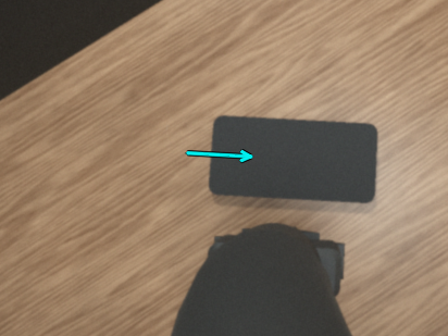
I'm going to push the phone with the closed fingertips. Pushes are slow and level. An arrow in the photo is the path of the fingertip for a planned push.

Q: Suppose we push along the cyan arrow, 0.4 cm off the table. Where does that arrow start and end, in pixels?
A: From (187, 153) to (250, 156)

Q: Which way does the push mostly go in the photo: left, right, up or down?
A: right

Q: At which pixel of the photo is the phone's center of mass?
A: (293, 158)

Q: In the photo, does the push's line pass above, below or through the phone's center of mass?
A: Through it

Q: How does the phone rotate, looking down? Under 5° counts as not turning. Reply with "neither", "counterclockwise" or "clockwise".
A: neither
